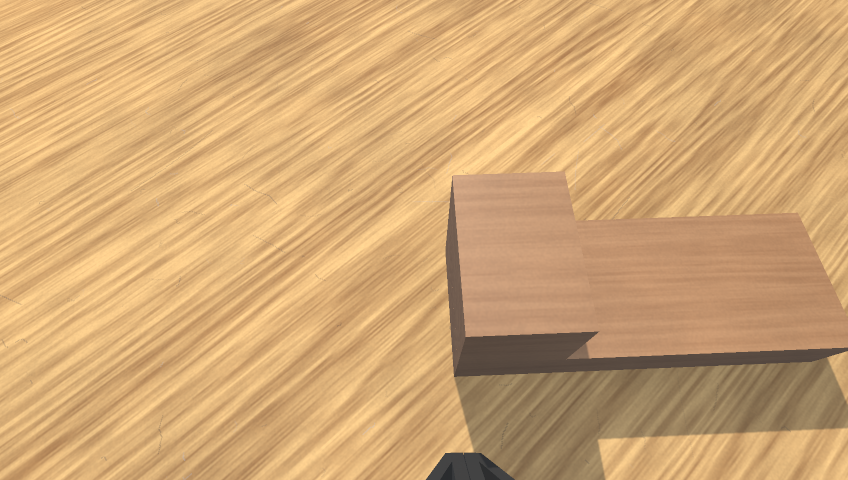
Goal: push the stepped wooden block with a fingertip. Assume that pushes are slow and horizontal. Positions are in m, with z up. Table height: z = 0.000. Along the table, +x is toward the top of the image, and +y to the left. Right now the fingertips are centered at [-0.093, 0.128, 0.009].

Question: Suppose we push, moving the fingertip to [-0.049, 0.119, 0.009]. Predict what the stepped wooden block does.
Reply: It slides, and turns clockwise by about 20° (seen from above).

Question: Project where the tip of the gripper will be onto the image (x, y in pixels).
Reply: [484, 301]

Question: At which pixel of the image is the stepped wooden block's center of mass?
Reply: [599, 287]

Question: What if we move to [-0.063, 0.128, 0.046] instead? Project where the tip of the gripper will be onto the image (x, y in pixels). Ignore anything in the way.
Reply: [470, 307]
